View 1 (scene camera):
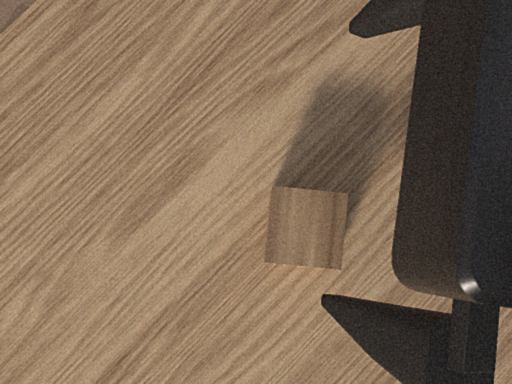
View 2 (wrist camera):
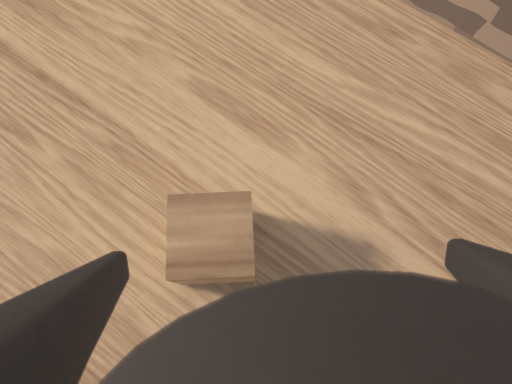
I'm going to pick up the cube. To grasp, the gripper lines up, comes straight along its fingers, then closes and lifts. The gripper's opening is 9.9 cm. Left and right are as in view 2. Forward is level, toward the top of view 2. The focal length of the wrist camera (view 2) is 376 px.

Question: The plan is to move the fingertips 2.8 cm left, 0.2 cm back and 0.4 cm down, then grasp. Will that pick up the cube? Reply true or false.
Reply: false
